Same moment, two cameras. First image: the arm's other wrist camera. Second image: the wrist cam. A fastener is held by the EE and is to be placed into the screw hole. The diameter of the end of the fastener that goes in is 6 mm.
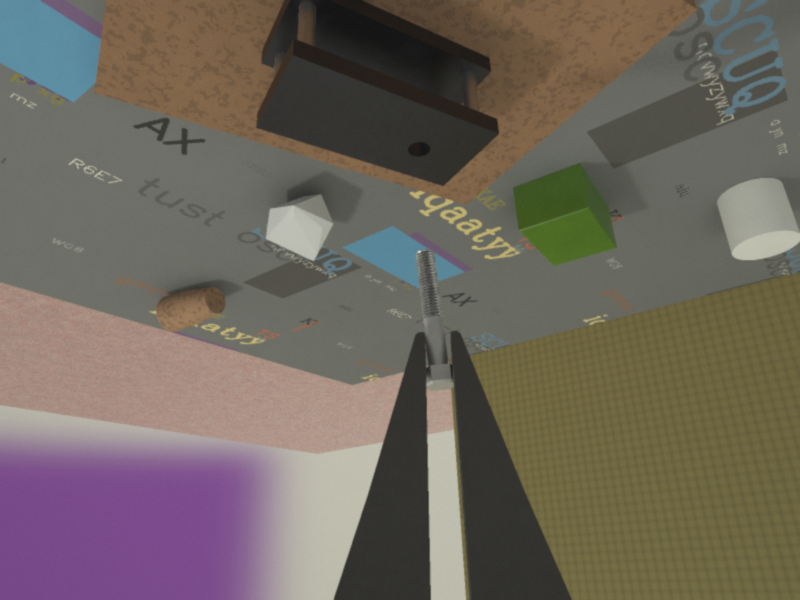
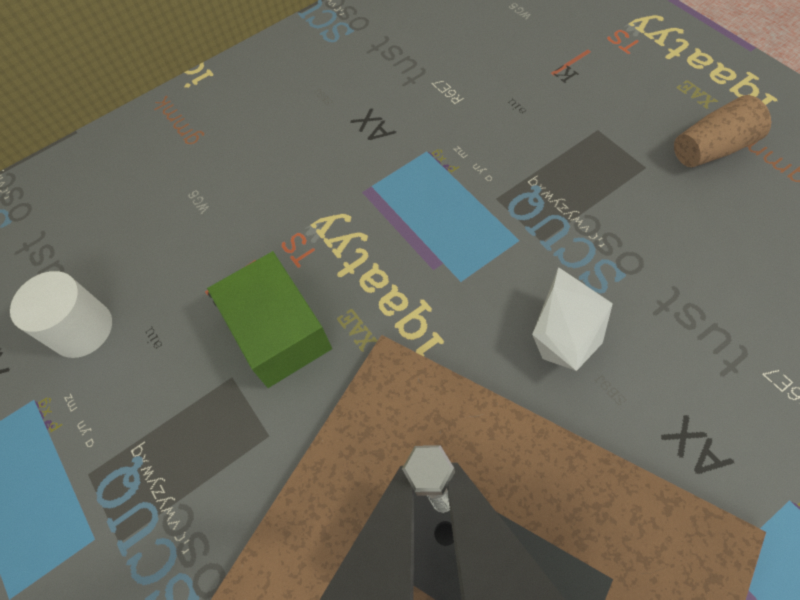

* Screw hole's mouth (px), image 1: [419, 149]
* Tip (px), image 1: [424, 253]
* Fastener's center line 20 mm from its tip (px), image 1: [432, 313]
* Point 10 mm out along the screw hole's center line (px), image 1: [420, 174]
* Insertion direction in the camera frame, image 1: [-0.03, -0.92, 0.40]
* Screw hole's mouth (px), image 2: [445, 533]
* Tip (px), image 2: [442, 501]
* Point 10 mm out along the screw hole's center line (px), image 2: [445, 529]
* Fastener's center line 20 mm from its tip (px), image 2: [436, 487]
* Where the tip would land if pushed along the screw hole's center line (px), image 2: [444, 519]
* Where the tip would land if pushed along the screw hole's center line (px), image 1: [419, 157]
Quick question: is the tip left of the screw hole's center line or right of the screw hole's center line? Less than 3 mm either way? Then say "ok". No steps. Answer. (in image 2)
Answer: ok
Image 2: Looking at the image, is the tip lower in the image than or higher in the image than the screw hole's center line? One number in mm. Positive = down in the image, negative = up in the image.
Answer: -4
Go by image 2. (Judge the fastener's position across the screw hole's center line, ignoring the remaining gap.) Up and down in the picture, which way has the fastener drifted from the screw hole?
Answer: Up
